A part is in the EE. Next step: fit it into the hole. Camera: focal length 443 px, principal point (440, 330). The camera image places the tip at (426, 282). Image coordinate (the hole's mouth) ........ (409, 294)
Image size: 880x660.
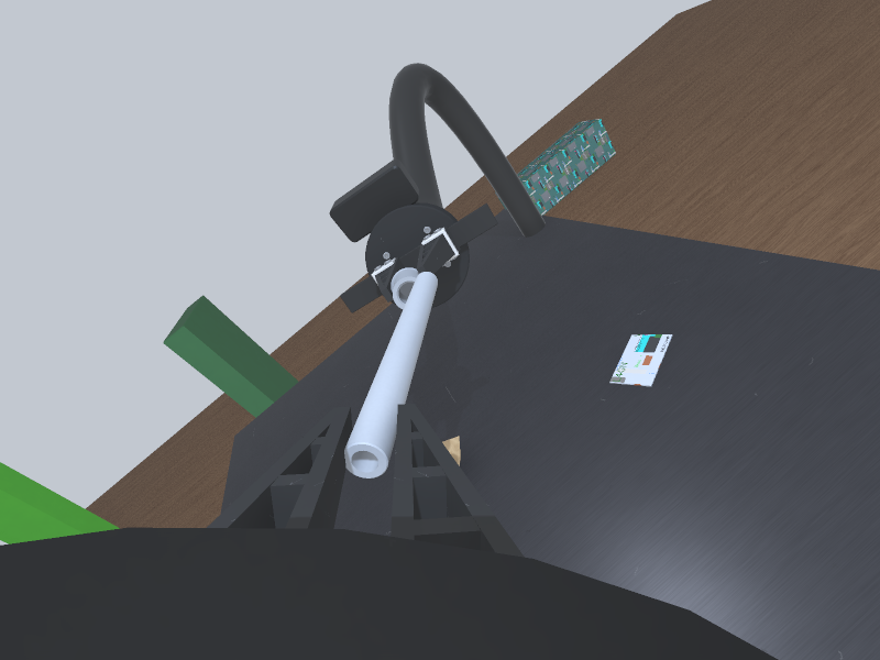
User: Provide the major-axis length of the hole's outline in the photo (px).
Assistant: 23 px
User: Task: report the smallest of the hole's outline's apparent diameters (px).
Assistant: 22 px
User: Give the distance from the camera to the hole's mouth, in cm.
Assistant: 21.8 cm
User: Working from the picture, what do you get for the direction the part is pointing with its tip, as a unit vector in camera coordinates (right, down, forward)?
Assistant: [0.09, -0.43, 0.90]
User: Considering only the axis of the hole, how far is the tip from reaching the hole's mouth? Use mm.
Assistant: Hard to tell from nearly end-on: probably 12 to 34 mm. A look from the side would settle it.
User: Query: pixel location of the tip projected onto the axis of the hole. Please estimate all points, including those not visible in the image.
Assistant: (410, 303)
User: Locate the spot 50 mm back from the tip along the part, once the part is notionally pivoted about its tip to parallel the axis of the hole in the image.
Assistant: (434, 304)
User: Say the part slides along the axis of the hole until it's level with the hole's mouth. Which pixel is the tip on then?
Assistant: (424, 275)
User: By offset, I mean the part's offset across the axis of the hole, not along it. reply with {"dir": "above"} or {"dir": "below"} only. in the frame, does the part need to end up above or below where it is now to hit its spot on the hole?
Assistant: {"dir": "below"}
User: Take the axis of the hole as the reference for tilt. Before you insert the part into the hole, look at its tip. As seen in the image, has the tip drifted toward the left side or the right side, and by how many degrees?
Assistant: The right side, 9 degrees
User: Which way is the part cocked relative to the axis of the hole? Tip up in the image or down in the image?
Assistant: Up
